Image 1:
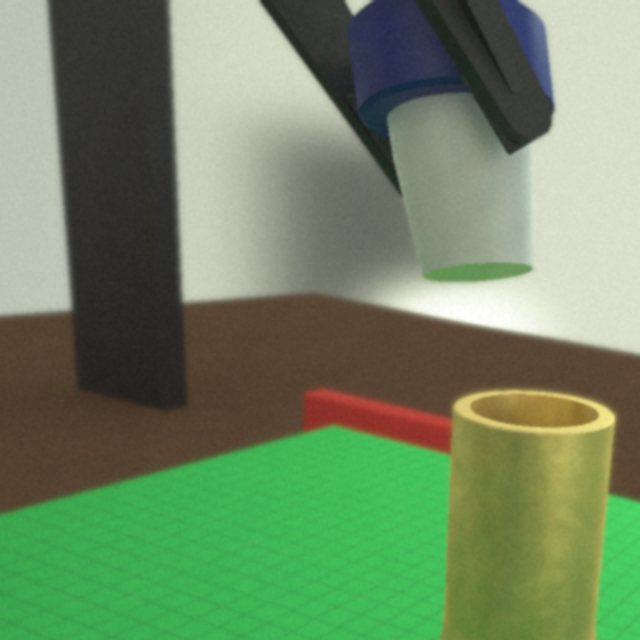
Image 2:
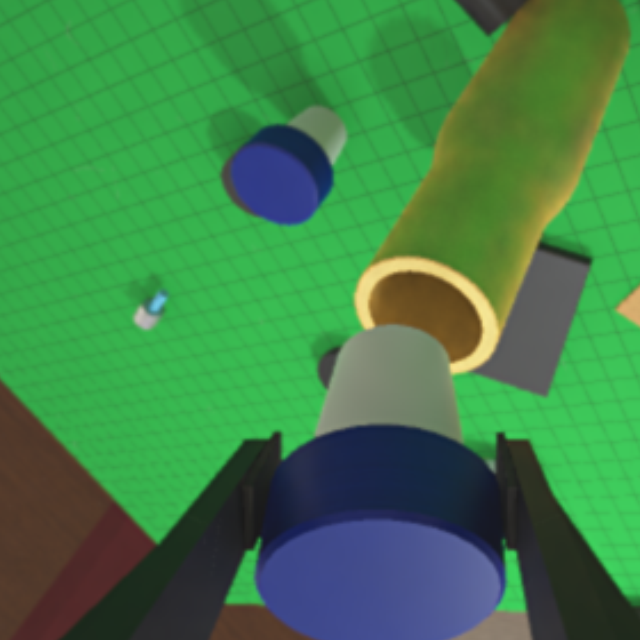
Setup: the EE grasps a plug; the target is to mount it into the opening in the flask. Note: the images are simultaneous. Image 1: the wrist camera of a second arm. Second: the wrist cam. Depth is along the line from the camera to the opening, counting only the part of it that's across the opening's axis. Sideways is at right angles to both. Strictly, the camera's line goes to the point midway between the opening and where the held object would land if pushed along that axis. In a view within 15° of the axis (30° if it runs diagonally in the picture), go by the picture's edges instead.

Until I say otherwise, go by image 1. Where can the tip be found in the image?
(479, 273)

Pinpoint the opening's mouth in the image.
(535, 409)

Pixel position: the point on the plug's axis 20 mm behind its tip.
(466, 170)

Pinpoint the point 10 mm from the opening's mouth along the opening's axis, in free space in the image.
(538, 363)

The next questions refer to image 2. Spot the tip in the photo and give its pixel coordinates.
(393, 366)

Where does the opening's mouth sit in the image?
(424, 319)

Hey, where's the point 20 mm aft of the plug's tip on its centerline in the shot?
(389, 449)

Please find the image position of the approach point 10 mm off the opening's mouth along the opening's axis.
(409, 348)

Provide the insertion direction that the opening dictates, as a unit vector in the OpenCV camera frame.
[0.30, -0.64, 0.71]

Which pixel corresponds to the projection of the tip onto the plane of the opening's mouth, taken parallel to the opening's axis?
(440, 278)

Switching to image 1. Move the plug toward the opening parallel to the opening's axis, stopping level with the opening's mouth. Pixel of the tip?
(472, 409)

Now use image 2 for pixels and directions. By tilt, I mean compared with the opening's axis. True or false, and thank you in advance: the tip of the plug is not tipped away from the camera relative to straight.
False

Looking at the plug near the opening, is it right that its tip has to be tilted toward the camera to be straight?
Yes

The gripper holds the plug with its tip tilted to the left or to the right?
The tip is tilted to the left.

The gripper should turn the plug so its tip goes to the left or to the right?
So the tip goes to the right.

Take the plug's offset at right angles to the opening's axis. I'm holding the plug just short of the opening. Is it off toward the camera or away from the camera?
It's off toward the camera.
